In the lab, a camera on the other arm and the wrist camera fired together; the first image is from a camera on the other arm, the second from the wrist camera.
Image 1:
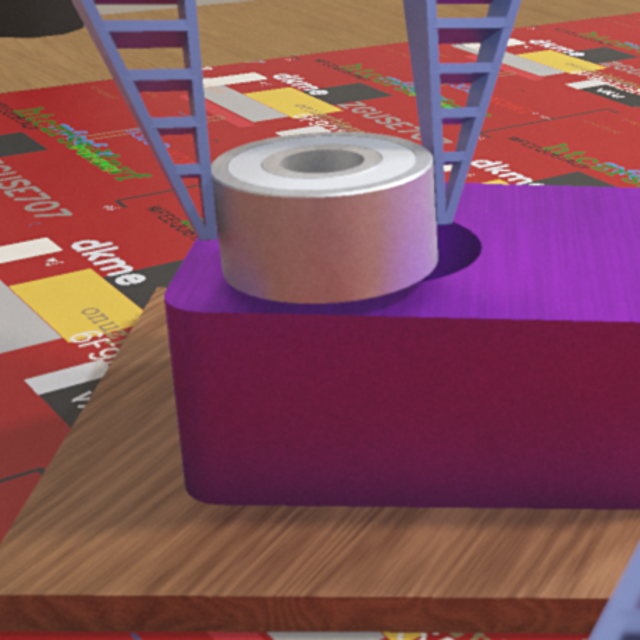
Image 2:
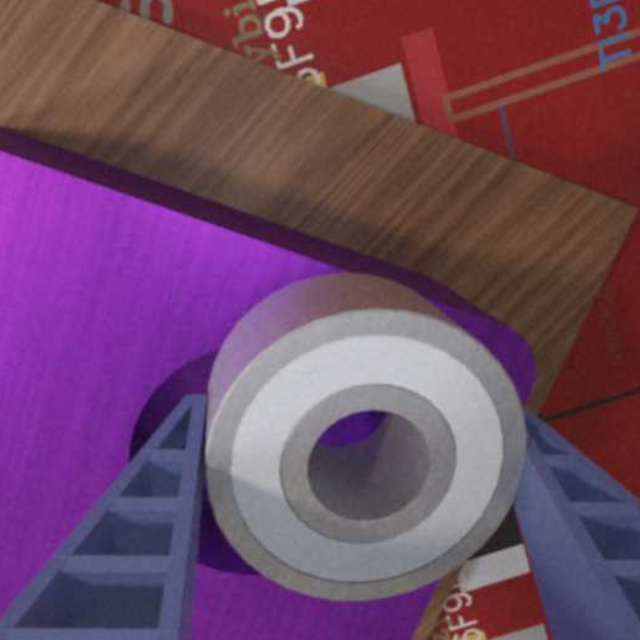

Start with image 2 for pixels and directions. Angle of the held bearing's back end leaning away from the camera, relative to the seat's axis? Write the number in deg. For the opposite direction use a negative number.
2
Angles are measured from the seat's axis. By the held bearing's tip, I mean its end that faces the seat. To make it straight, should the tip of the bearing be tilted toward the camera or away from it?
The tip should be tilted 2° away from the camera.
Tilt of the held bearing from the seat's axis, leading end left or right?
Left
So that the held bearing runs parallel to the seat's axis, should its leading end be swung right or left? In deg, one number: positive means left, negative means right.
-2
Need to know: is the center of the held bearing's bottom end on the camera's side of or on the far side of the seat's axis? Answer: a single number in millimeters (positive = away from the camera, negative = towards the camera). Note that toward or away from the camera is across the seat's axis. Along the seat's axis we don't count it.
-9.7
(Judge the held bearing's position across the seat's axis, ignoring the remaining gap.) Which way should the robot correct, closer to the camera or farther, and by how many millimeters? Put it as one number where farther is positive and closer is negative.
+9.7 mm
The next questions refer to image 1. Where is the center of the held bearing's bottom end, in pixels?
[331, 261]
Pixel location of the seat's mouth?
[380, 245]
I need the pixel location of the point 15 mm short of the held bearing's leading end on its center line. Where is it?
[325, 190]
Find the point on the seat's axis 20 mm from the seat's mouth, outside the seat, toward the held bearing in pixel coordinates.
[378, 155]
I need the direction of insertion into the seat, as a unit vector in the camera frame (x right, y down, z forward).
[-0.05, 0.89, 0.46]
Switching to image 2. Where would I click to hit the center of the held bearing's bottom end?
[339, 402]
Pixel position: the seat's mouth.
[257, 465]
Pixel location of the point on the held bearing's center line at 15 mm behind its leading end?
[359, 445]
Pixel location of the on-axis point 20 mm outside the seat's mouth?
[260, 532]
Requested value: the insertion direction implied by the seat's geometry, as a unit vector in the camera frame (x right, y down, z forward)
[-0.04, -0.27, 0.96]
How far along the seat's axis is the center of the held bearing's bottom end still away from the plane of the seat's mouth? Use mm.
2.5 mm
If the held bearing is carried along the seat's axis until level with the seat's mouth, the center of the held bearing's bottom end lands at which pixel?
[337, 396]
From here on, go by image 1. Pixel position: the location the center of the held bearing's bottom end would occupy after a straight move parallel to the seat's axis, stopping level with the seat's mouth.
[332, 273]
